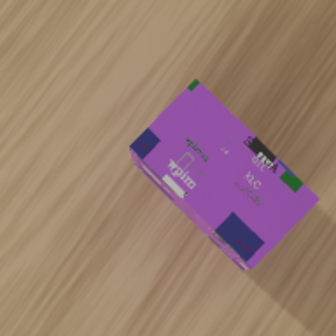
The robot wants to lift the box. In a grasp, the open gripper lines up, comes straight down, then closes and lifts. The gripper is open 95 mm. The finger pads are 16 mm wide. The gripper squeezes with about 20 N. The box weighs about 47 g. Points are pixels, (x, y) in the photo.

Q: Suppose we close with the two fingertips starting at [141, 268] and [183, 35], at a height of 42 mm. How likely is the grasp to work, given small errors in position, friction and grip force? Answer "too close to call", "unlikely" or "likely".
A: too close to call
